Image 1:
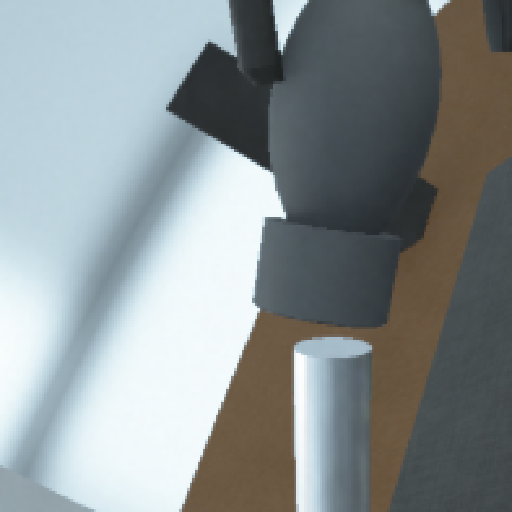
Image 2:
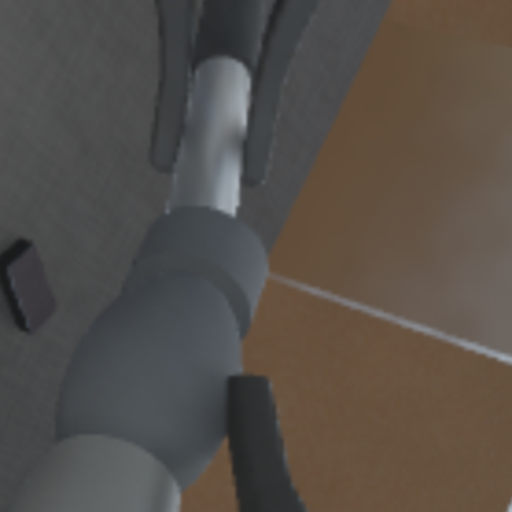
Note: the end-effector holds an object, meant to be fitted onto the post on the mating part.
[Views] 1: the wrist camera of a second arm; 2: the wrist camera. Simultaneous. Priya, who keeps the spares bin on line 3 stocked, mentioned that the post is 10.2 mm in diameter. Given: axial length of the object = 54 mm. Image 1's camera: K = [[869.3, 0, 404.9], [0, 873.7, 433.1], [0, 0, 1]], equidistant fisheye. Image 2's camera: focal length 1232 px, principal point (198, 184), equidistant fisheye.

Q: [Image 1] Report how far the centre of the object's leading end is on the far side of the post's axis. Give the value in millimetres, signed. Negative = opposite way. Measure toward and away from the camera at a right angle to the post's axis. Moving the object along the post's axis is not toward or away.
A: -9.9
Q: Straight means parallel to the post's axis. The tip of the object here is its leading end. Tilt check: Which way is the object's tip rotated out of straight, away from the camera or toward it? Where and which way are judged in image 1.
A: The tip is rotated 5° toward the camera.
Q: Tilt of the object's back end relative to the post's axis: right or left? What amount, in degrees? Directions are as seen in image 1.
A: right, 9 deg
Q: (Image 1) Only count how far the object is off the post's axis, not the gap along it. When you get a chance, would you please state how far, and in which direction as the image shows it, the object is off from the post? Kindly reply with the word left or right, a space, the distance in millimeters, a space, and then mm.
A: left 1.6 mm
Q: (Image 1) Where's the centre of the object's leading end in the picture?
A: (319, 312)
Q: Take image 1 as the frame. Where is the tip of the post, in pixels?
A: (332, 347)
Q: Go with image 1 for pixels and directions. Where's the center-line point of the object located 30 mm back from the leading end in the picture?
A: (362, 58)
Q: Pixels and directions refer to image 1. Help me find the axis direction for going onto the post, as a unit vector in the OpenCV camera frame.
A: [-0.02, 0.93, 0.36]
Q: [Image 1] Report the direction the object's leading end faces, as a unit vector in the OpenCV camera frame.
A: [-0.17, 0.95, 0.27]
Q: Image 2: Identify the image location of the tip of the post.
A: (189, 286)
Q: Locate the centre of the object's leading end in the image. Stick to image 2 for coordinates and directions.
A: (206, 257)
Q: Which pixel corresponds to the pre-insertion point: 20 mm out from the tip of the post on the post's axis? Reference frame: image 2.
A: (174, 380)
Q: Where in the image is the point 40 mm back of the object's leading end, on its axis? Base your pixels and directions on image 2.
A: (110, 487)
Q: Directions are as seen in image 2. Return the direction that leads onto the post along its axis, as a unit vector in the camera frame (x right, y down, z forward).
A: [0.09, -0.51, 0.86]
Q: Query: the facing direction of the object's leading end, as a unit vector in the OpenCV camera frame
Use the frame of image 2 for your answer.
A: [0.25, -0.55, 0.80]
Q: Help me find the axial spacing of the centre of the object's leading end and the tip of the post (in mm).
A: 7.0 mm
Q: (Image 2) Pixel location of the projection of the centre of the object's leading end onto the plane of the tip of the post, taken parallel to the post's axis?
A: (210, 227)
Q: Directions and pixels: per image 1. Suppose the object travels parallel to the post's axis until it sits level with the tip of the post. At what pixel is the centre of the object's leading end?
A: (320, 369)
